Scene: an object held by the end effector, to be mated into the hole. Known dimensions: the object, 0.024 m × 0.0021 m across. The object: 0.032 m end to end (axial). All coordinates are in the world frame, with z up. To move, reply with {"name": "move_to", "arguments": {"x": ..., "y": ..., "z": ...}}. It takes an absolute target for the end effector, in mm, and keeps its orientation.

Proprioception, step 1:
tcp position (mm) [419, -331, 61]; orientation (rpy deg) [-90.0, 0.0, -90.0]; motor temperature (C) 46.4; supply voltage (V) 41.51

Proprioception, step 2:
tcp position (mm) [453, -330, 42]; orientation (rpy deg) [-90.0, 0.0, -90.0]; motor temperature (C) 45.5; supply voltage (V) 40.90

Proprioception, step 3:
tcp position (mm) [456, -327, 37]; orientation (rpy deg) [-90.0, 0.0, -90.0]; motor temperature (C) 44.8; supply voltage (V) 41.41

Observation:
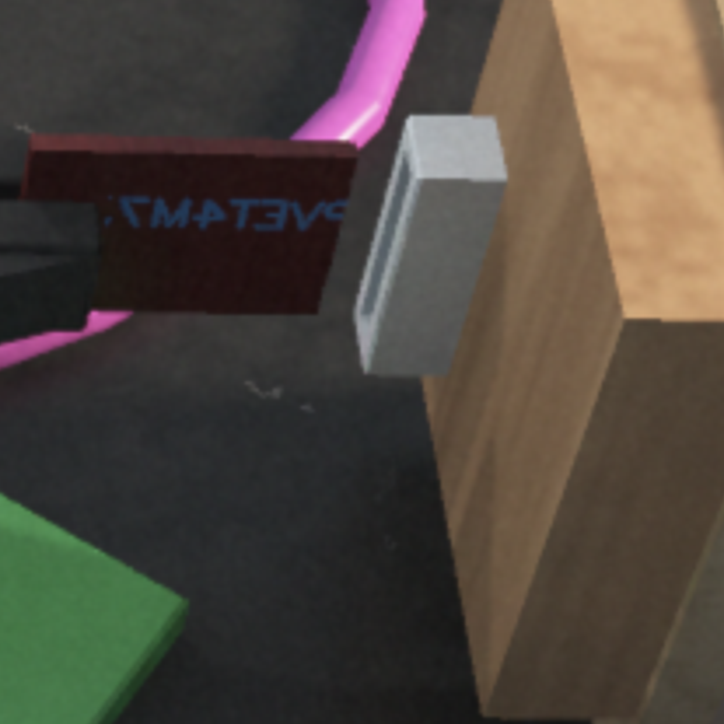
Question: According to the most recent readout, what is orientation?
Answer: [-90.0, 0.0, -90.0]
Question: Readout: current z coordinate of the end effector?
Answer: 37 mm
